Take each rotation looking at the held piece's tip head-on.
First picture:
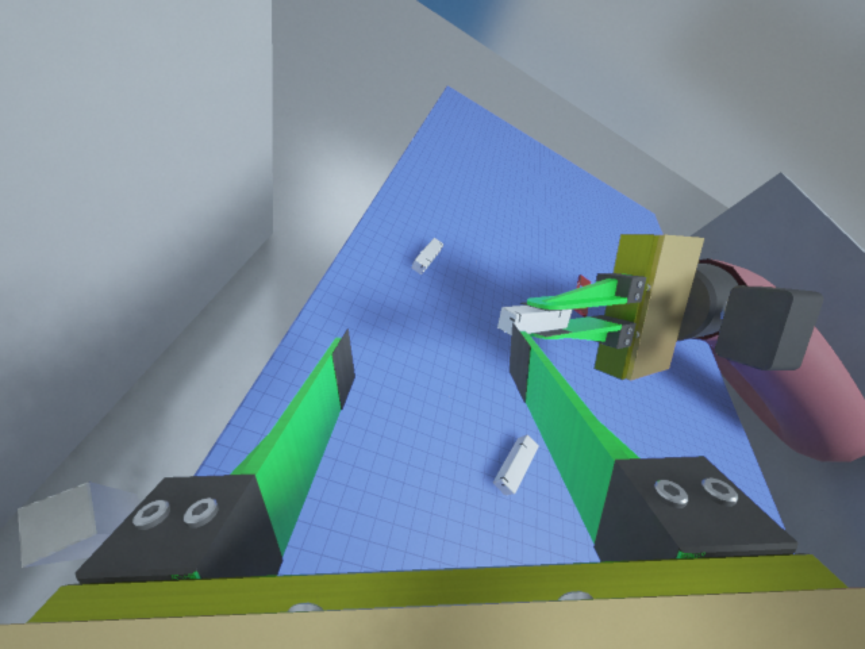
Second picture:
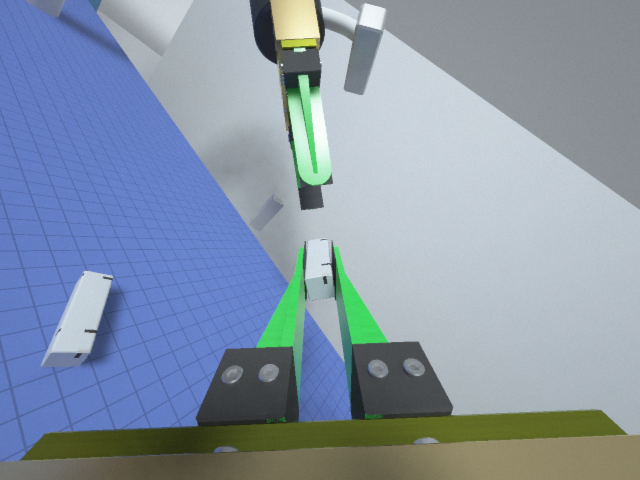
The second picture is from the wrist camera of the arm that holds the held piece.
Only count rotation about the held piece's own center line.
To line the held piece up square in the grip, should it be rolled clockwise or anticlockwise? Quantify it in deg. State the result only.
8° anticlockwise
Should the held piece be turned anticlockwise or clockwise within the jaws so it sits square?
anticlockwise
